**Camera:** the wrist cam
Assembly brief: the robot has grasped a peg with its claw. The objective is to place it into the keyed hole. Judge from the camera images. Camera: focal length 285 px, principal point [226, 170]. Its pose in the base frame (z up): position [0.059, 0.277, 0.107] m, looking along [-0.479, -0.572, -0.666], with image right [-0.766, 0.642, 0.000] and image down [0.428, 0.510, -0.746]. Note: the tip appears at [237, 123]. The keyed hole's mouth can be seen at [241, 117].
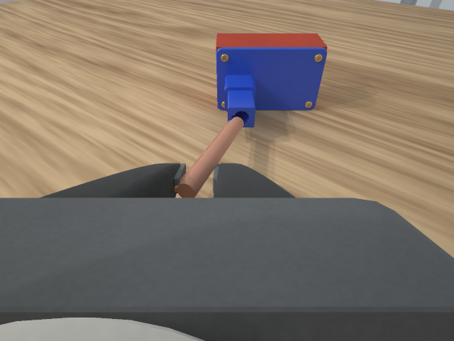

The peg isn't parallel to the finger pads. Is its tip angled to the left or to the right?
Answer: Right

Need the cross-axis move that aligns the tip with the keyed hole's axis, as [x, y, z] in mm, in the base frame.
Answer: [-1.8, 1.5, 2.4]

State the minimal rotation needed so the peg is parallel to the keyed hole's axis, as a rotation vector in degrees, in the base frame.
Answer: [-7, 6, 18]

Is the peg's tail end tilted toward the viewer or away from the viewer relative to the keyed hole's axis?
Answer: Toward

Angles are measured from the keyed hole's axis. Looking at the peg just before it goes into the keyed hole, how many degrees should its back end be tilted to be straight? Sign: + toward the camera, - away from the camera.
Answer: -11°

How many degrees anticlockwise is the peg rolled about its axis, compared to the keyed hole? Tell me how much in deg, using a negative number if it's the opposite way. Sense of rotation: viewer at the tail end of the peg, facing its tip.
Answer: 0

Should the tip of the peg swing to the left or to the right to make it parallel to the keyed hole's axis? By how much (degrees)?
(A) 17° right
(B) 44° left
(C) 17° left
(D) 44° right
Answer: C

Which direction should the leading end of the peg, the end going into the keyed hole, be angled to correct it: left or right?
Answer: left

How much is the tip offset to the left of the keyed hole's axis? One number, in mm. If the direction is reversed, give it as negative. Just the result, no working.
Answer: 2.5

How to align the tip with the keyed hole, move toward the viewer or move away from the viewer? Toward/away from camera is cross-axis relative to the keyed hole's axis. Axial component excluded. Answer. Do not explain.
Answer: Toward

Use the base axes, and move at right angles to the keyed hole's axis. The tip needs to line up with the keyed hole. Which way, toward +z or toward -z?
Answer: +z
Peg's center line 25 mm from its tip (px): [224, 141]
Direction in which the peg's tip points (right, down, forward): [0.30, -0.50, 0.81]
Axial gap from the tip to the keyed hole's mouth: 1.9 mm
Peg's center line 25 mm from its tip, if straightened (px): [238, 149]
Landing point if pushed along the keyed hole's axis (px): [237, 121]
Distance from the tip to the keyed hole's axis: 3.3 mm
